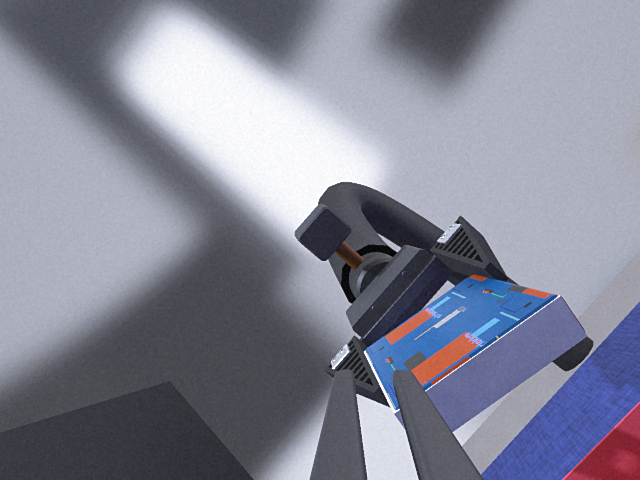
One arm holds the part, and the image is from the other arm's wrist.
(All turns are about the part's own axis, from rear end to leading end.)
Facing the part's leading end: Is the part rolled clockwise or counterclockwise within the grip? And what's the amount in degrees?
14° clockwise
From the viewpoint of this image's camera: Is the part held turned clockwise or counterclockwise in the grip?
clockwise
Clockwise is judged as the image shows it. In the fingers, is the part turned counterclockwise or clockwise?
clockwise
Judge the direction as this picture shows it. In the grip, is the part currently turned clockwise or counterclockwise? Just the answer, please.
clockwise
